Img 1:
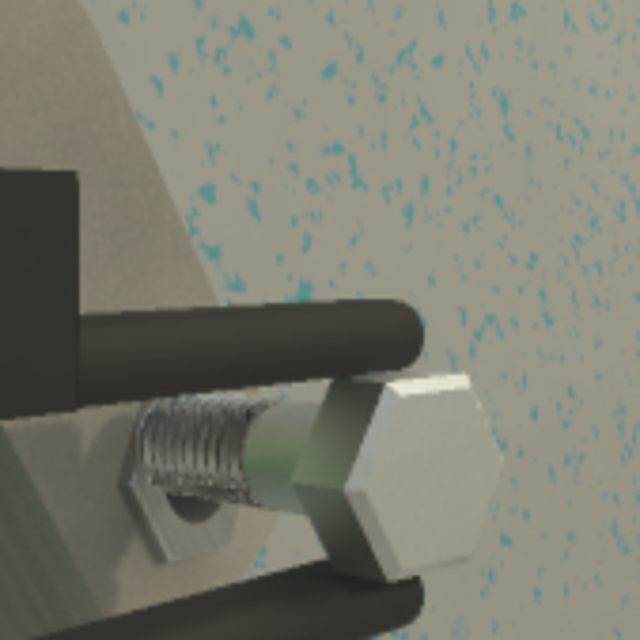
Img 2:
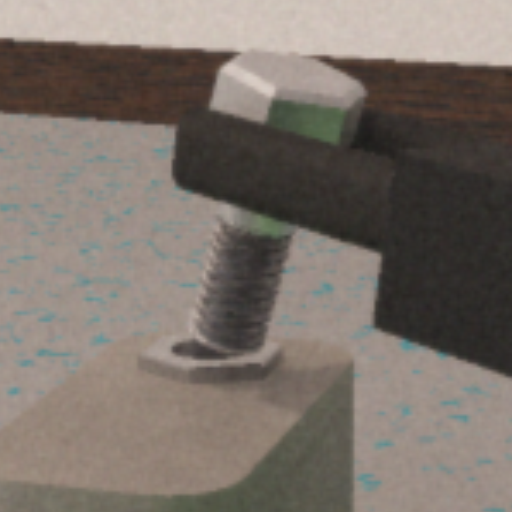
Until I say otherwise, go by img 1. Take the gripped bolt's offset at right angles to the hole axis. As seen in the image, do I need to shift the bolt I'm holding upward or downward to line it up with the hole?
downward
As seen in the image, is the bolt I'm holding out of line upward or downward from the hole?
upward
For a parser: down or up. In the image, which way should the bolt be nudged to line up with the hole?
down
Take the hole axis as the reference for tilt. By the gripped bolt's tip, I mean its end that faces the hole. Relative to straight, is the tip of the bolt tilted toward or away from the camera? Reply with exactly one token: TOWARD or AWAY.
AWAY
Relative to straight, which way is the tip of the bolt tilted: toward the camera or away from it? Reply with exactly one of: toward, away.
away
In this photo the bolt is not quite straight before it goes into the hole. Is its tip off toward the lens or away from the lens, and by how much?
Away from the lens, 14°
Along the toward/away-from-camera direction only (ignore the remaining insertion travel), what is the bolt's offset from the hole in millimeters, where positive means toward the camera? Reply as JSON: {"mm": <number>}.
{"mm": 8.3}
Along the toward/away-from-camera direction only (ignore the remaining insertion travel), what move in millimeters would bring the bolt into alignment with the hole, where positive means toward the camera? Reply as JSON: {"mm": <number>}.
{"mm": -8.3}
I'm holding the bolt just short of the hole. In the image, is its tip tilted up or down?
Up
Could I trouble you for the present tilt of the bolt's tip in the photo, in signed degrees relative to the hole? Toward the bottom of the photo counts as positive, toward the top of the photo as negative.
-6°
